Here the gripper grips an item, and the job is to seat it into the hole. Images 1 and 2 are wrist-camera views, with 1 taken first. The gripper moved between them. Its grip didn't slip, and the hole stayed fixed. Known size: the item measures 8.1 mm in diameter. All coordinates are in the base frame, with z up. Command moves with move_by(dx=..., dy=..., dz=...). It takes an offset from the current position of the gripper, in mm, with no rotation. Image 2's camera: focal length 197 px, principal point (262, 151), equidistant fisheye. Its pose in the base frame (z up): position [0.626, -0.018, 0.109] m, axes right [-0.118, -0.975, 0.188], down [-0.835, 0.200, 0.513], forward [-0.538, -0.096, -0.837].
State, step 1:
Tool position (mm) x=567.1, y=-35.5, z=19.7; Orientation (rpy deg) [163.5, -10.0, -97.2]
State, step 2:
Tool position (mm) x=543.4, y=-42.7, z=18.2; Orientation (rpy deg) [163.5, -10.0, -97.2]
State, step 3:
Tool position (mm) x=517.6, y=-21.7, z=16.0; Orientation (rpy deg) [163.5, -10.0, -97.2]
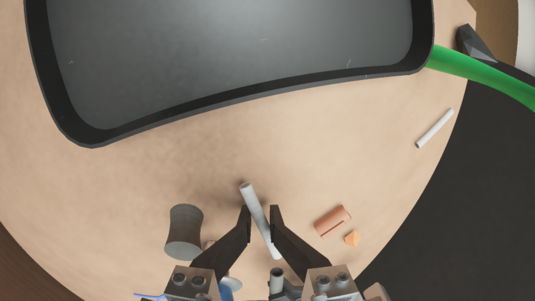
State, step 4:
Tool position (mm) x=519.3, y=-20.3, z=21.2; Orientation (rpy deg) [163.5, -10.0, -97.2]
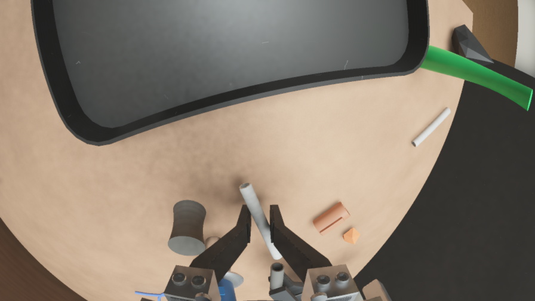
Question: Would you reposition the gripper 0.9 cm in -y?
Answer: move_by(dx=0.0, dy=-9.0, dz=0.0)
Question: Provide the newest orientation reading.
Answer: [163.5, -10.0, -97.2]
